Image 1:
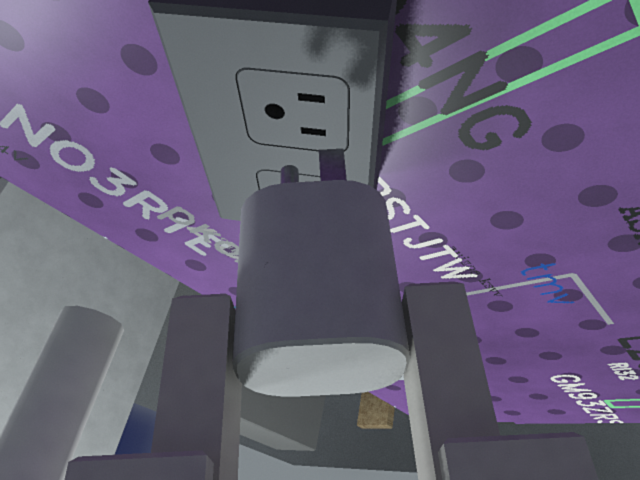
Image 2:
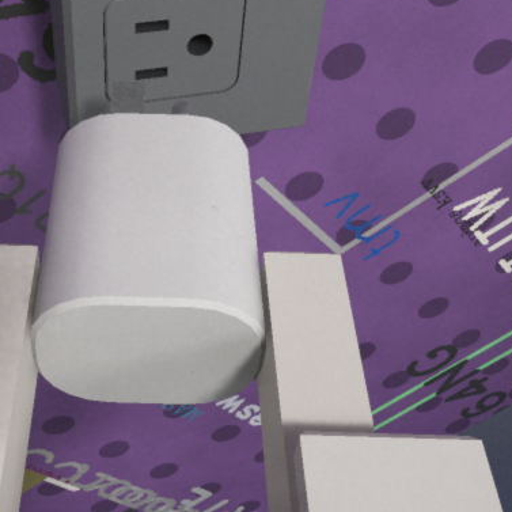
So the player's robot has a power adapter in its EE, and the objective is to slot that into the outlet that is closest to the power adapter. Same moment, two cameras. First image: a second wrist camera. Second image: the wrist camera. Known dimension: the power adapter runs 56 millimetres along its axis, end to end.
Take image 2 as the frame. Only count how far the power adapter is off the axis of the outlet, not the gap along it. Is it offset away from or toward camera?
Toward

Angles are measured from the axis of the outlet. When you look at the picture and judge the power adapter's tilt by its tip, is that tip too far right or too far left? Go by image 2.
The tip is too far right.

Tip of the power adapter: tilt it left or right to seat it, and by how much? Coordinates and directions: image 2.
Left by 13°

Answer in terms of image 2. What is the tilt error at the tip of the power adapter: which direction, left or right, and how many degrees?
Right, 13°

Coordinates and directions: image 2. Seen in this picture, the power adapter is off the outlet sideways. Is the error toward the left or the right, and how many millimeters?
Toward the left, 8 mm

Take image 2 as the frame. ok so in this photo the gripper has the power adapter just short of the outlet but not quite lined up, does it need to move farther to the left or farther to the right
farther to the right

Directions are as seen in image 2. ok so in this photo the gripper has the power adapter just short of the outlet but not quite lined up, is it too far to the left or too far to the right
too far to the left
